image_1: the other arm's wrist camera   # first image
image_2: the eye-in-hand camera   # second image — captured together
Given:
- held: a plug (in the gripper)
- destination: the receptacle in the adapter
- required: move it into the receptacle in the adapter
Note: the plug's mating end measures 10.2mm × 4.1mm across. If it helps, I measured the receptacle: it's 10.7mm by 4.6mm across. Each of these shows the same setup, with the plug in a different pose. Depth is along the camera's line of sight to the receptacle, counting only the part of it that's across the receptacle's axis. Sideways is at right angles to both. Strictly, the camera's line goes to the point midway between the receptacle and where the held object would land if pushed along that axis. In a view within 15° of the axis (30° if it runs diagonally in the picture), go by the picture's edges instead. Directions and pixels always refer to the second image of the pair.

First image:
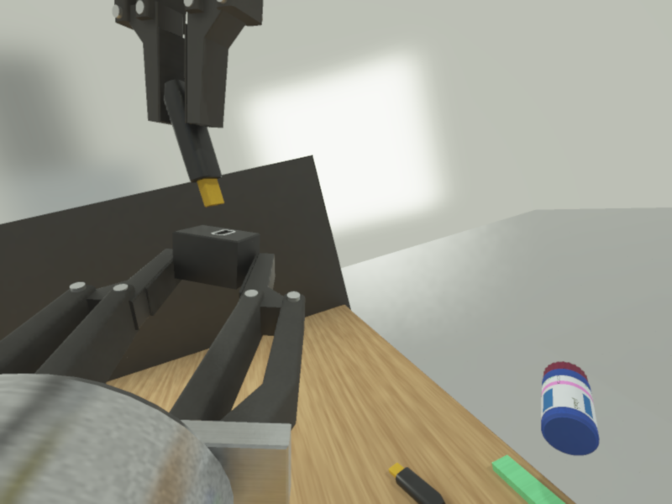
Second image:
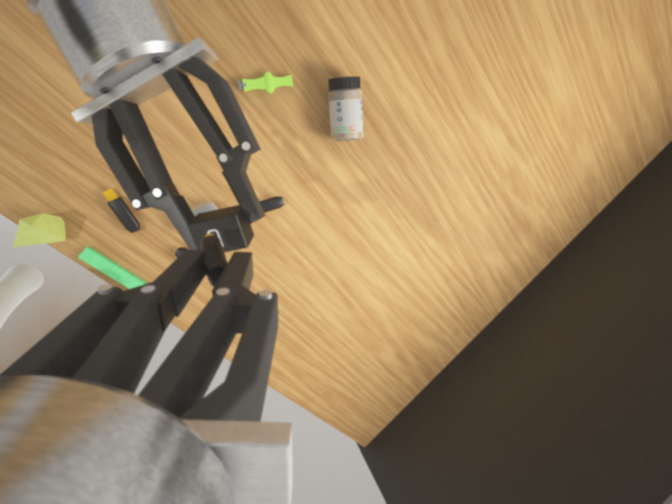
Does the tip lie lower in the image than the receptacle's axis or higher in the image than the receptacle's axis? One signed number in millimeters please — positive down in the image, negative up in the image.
-3.8

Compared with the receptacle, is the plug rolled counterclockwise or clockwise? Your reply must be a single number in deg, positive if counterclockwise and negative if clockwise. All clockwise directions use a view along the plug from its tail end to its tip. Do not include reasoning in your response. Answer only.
-0.9

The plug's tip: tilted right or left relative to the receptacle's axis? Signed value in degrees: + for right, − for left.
-20.7

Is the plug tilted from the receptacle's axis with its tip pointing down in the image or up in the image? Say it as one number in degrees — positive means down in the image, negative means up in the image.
4.2

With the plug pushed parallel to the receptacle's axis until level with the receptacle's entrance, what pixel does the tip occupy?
x=217, y=233

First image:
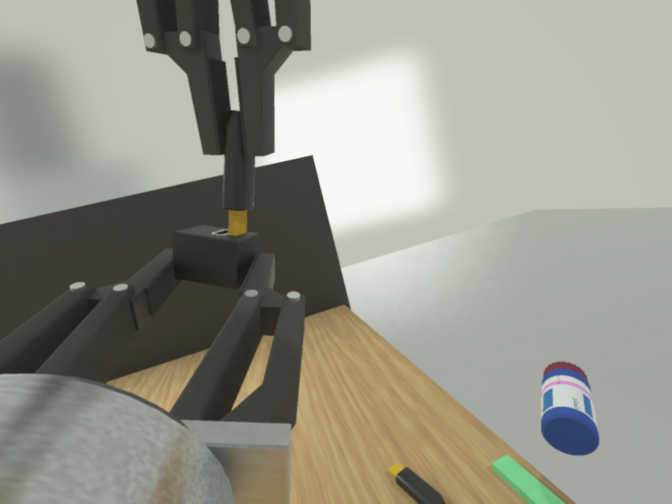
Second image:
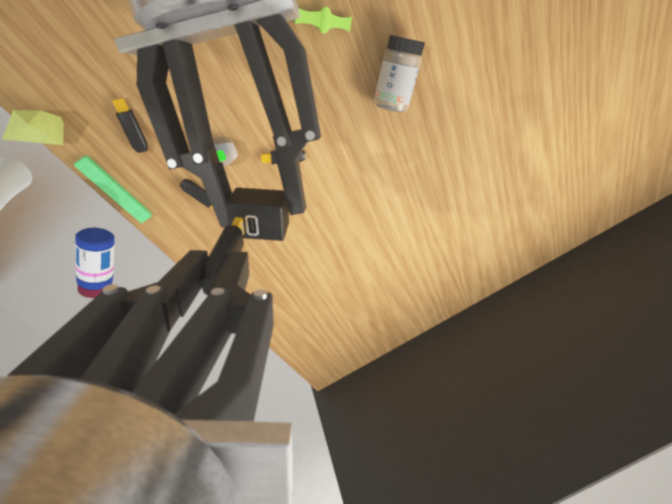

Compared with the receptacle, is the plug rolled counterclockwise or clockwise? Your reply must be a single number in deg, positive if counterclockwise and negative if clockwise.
0.0

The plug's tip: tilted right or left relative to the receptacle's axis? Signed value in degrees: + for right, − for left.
-0.9

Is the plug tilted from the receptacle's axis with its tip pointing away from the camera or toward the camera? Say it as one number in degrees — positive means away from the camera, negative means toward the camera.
-0.3

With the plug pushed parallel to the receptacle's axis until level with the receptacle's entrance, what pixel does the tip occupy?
x=239, y=224
